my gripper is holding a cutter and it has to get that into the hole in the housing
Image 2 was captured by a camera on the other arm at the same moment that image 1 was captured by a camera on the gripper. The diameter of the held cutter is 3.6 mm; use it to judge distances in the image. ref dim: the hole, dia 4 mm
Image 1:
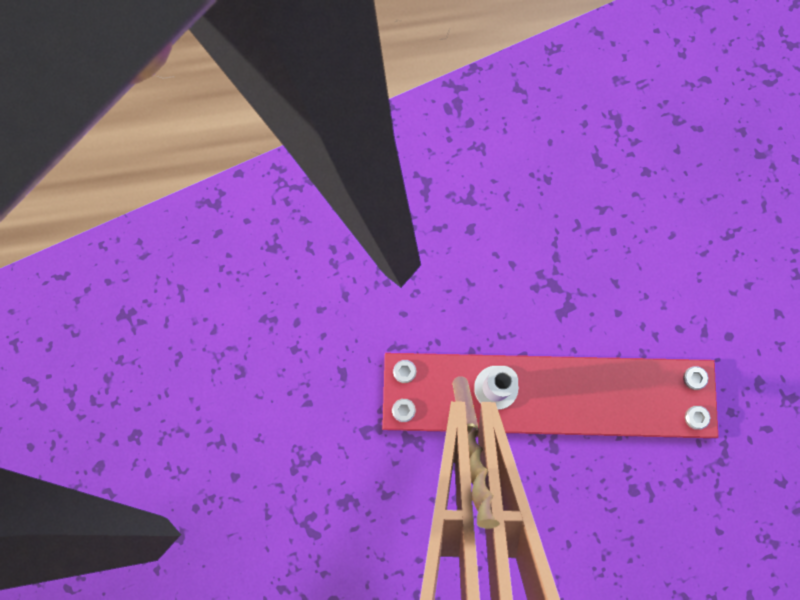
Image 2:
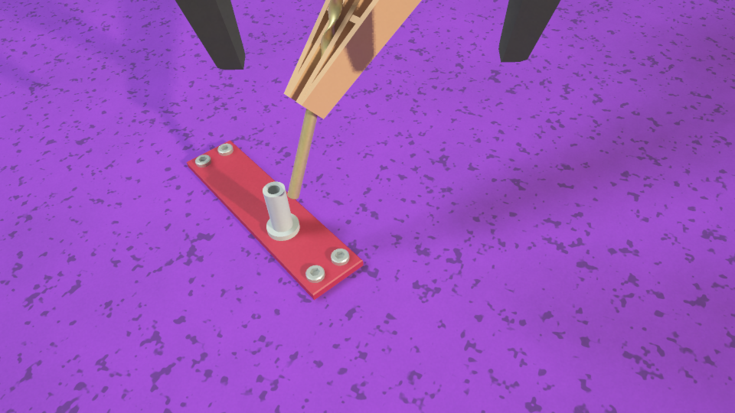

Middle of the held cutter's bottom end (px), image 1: (460, 383)
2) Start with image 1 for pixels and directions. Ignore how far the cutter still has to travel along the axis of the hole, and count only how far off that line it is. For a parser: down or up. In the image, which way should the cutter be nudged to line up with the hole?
up
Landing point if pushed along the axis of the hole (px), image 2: (294, 204)
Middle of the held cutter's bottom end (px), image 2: (292, 197)
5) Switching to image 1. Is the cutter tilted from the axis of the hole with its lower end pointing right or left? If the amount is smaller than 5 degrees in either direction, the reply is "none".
none
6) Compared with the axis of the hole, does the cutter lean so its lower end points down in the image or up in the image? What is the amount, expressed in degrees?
25 degrees up
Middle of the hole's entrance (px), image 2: (273, 189)
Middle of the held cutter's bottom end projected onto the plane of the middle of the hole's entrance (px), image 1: (459, 384)
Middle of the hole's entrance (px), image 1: (502, 381)
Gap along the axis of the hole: 3 mm
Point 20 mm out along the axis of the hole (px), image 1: (511, 371)
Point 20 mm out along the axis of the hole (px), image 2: (261, 140)
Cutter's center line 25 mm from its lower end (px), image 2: (309, 121)
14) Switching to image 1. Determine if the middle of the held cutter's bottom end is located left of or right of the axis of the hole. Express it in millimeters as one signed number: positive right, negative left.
-10
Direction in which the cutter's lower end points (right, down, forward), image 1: [0.01, -0.24, 0.97]
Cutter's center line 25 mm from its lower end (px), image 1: (468, 425)
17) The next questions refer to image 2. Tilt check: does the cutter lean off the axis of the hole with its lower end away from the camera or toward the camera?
Toward
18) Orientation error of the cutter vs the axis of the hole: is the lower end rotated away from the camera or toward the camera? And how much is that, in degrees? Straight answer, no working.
13 degrees toward
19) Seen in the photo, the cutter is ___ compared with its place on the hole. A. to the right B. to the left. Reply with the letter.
A
